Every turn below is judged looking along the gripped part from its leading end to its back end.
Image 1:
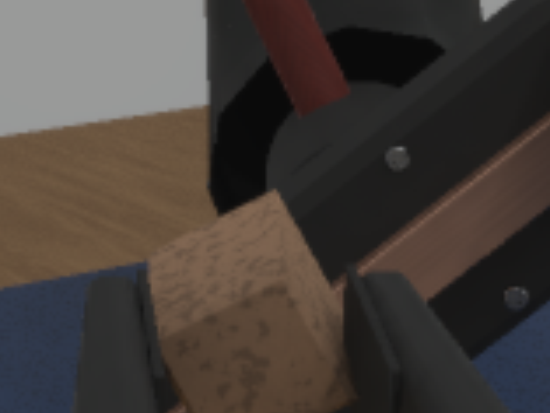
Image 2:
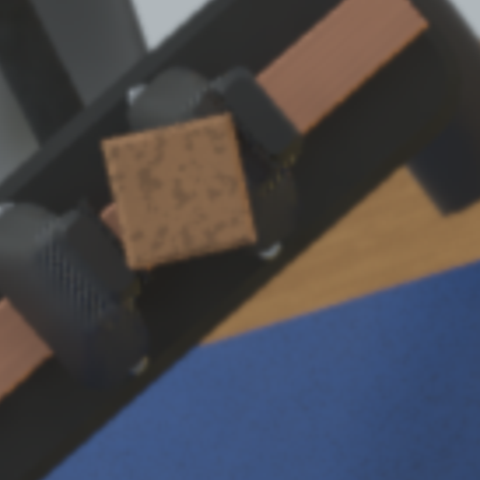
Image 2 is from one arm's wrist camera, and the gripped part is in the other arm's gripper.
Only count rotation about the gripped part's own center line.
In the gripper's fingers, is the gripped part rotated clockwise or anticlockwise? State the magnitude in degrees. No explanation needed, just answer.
Clockwise, 29°

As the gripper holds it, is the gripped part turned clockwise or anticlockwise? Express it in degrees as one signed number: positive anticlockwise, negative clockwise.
-29
